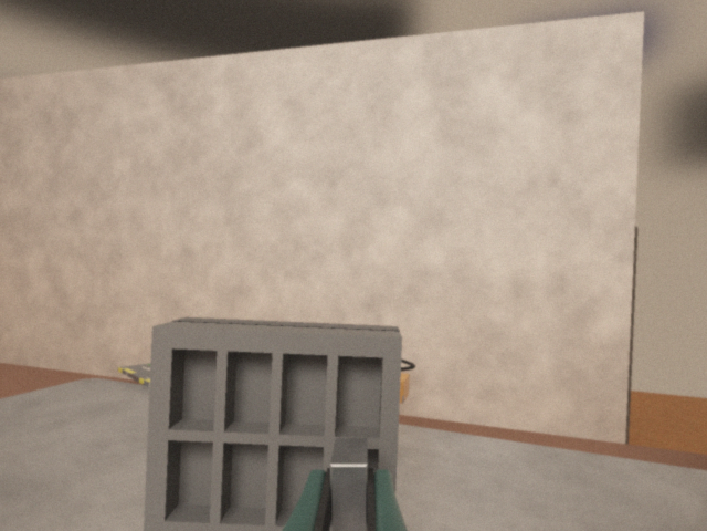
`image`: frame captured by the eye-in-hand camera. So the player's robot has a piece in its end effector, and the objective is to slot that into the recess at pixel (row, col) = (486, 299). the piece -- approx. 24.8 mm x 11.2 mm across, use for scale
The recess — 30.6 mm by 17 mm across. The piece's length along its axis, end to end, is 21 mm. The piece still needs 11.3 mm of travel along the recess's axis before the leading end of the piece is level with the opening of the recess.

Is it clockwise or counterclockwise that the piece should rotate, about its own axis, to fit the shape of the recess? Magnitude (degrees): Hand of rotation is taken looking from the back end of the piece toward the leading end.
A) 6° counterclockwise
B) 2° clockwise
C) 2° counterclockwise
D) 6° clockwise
B

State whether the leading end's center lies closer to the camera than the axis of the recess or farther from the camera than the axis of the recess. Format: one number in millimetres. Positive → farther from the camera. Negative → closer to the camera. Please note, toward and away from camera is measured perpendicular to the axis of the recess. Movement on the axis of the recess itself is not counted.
-14.4

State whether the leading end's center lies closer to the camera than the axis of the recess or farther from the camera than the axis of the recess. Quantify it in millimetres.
14.4 mm closer

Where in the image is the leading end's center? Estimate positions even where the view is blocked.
(351, 472)

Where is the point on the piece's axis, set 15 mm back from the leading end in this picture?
(349, 495)

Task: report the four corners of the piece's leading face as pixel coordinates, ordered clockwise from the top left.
(337, 439), (365, 439), (365, 506), (337, 506)

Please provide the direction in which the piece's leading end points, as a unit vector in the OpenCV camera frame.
[0.00, 0.00, 1.00]

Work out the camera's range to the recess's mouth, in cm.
17.9 cm

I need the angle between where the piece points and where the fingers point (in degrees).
0

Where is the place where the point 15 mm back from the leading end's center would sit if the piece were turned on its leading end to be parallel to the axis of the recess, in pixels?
(349, 495)

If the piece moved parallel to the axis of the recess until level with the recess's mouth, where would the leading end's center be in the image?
(352, 458)
